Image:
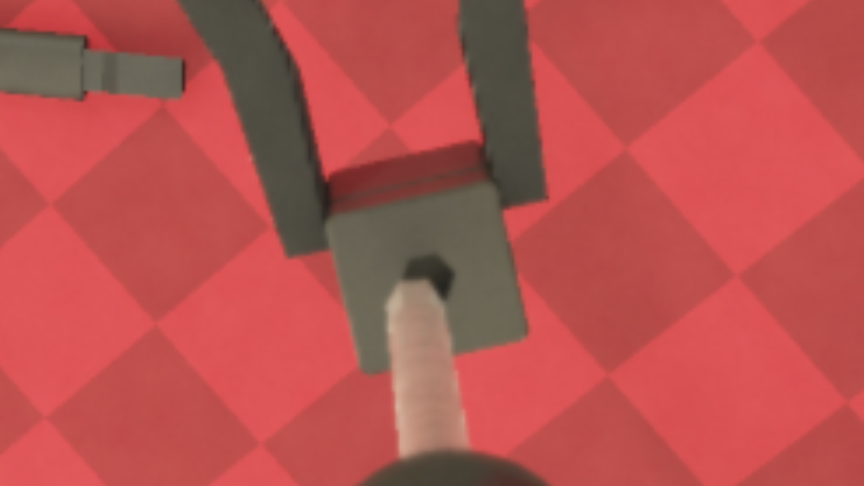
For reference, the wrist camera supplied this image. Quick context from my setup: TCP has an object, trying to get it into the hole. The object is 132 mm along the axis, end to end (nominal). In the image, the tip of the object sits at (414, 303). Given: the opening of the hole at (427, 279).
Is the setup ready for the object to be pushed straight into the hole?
No. Twist the object 11° counterclockwise, as seen from its rear end. Shift the object 1.5 mm right. Then slide it straight in.
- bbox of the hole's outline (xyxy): [401, 253, 454, 305]
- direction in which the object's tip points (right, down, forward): [0.03, -0.16, 0.99]
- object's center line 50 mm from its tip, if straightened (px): (435, 457)
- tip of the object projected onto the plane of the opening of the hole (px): (411, 280)
